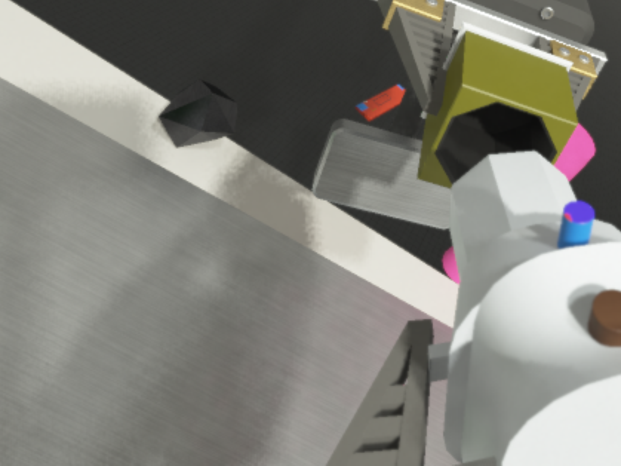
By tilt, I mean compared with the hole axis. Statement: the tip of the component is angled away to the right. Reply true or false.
false

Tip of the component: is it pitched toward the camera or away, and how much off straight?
Toward, 2°

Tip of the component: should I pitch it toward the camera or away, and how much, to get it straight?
Away, 2°

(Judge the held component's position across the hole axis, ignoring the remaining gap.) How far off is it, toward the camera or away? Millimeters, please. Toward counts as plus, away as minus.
+11 mm

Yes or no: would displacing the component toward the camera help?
No

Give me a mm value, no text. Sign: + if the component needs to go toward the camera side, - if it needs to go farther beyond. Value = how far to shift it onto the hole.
-11

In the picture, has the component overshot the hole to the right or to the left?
It has overshot to the right.
